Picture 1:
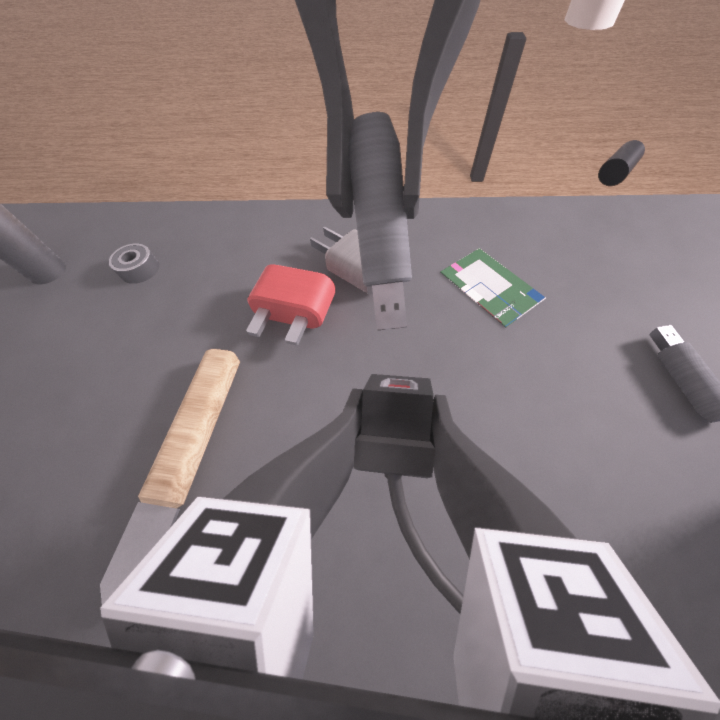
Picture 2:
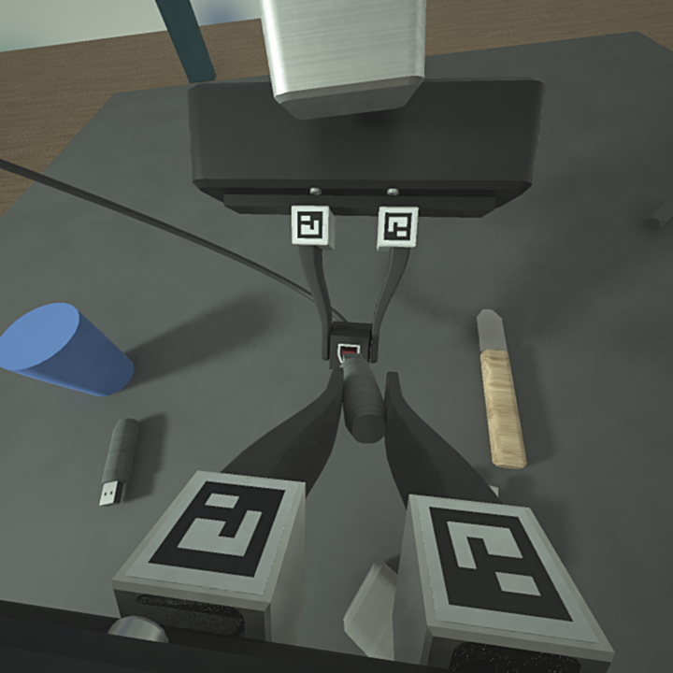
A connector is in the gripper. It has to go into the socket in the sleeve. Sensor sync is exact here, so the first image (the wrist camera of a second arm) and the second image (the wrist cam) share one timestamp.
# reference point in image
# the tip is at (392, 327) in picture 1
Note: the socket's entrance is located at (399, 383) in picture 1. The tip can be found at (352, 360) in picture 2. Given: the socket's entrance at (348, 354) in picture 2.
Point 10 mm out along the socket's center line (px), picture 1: (401, 350)
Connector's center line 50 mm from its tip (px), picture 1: (371, 126)
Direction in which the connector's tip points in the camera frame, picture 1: [0.12, 0.98, 0.18]
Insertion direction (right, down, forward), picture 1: [-0.05, 0.98, 0.21]
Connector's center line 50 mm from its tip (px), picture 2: (368, 427)
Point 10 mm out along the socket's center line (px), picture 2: (346, 361)
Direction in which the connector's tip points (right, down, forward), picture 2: [-0.07, -0.31, 0.95]
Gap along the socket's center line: 0.0165 m
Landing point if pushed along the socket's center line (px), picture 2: (354, 348)
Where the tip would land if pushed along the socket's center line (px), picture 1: (388, 385)
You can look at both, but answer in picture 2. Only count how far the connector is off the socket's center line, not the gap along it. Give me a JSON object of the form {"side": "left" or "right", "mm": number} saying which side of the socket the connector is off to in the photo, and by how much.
{"side": "right", "mm": 2.4}
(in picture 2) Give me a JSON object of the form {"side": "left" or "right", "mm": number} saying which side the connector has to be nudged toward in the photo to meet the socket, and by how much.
{"side": "left", "mm": 2.4}
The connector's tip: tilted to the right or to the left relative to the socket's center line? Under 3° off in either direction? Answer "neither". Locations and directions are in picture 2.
Left
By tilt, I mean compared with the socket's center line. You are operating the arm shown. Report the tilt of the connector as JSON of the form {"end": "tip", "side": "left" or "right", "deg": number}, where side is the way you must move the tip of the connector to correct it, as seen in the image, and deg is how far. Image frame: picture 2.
{"end": "tip", "side": "right", "deg": 9}
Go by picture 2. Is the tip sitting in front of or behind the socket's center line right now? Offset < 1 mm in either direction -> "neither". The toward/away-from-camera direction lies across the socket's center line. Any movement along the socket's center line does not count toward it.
In front
